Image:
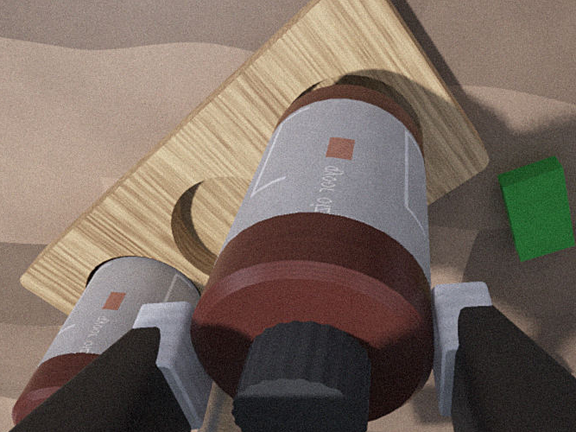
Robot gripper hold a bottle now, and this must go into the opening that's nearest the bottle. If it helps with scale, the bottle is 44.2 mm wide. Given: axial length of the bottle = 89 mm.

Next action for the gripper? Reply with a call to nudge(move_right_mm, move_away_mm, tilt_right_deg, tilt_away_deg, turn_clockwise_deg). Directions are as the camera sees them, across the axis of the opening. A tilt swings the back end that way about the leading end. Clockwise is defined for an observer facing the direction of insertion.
nudge(1.0, 6.1, 5, -2, 0)
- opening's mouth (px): (350,150)
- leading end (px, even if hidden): (347,158)
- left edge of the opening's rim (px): (277,149)
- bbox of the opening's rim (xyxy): [278, 75, 423, 212]
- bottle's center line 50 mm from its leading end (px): (327,268)
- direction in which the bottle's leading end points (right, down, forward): [0.09, -0.67, 0.74]
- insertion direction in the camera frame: [0.00, -0.64, 0.77]
